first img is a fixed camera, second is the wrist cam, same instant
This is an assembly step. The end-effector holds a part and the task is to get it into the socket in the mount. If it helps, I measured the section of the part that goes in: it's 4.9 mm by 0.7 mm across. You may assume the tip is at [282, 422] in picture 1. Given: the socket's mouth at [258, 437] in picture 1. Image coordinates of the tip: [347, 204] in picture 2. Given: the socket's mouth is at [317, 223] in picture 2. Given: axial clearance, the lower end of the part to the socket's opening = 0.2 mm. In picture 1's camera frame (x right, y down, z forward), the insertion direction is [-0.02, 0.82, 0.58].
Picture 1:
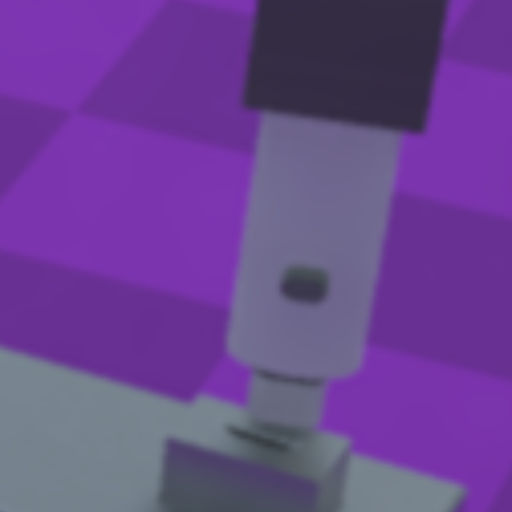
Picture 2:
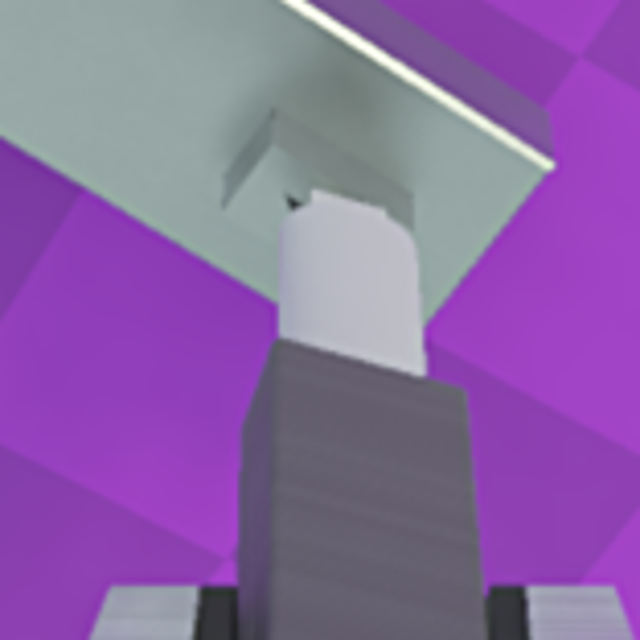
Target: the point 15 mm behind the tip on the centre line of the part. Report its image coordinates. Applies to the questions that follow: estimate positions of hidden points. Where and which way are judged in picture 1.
[314, 227]

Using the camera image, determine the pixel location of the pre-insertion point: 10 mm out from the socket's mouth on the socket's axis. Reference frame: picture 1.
[276, 307]

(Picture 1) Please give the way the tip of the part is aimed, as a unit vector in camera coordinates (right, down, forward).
[-0.05, 0.81, 0.59]

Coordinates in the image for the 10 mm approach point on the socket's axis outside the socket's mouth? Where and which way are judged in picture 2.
[314, 300]

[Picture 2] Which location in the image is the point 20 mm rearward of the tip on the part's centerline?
[352, 370]

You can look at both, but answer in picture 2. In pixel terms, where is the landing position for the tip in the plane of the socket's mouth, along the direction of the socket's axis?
[347, 202]

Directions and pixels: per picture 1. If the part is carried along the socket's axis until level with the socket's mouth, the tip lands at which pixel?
[281, 425]

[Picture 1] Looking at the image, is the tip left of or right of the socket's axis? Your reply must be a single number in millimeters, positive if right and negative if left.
+1

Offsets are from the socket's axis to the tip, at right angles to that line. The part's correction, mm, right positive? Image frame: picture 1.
-1 mm

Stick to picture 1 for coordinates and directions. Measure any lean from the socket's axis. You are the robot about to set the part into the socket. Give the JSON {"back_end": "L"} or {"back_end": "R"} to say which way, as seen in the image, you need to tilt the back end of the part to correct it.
{"back_end": "L"}

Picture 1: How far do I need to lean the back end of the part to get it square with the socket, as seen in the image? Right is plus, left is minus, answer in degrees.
-2°

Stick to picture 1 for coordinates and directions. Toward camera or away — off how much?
2 mm away from the camera.

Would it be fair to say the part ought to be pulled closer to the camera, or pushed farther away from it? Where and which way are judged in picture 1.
pulled

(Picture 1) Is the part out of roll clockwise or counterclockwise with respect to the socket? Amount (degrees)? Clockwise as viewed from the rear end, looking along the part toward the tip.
16 deg counterclockwise

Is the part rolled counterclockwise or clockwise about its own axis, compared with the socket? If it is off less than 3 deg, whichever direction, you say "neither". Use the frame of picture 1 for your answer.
Counterclockwise
